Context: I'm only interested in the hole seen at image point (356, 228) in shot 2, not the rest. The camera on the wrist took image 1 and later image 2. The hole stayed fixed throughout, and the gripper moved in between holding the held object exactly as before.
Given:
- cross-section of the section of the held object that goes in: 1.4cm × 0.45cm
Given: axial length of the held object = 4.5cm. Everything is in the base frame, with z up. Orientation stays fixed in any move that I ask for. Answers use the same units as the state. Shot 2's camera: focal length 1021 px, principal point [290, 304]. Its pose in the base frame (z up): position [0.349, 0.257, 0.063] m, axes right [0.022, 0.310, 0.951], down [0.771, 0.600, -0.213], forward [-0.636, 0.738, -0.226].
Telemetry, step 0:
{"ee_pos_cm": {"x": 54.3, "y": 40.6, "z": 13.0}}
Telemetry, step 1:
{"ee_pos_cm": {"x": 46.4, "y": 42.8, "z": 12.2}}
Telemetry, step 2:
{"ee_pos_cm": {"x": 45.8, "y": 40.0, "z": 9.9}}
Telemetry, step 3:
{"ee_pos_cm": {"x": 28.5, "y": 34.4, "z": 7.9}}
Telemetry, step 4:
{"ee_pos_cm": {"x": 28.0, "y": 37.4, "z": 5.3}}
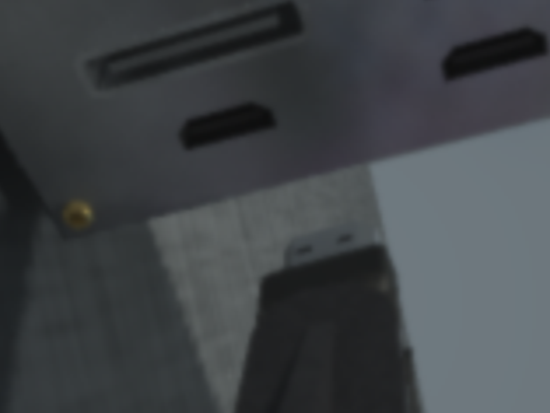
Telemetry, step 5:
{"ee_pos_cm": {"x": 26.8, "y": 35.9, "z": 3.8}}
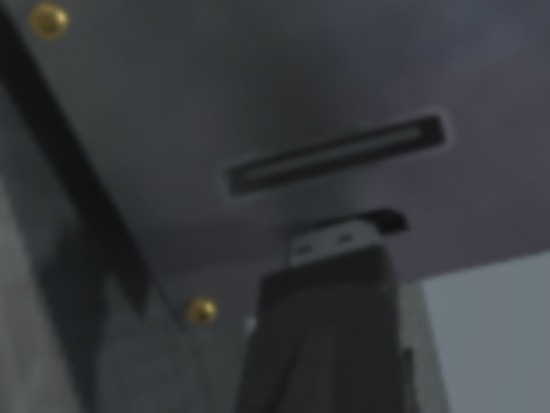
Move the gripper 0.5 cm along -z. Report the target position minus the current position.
{"x": 0.0, "y": 0.0, "z": -0.5}
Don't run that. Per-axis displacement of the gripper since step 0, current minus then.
{"x": -27.5, "y": -4.7, "z": -9.2}
